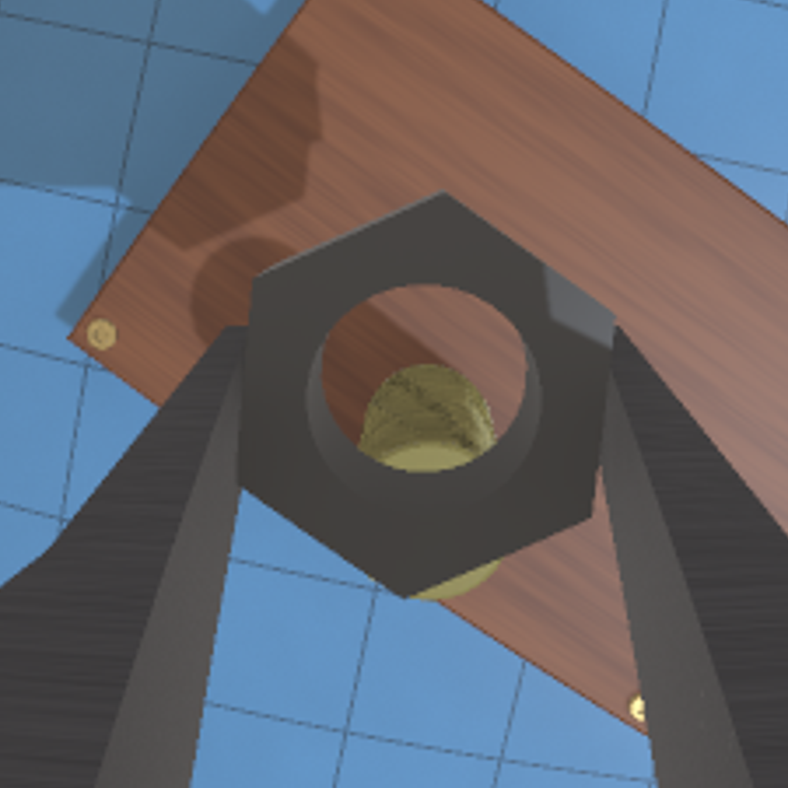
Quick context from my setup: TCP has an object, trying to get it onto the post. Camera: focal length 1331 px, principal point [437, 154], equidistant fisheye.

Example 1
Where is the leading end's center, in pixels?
[423, 371]

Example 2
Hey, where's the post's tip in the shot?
[429, 523]

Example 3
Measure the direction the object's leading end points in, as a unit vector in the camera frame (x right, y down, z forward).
[-0.01, 0.01, 1.00]

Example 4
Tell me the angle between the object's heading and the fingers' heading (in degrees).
19°

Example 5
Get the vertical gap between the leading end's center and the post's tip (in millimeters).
19.1 mm

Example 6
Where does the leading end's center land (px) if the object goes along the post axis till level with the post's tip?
[423, 350]

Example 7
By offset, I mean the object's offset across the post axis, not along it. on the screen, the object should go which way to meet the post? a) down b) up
a

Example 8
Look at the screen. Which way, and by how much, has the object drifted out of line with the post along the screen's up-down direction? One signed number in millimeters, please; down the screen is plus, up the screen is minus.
-24.2 mm
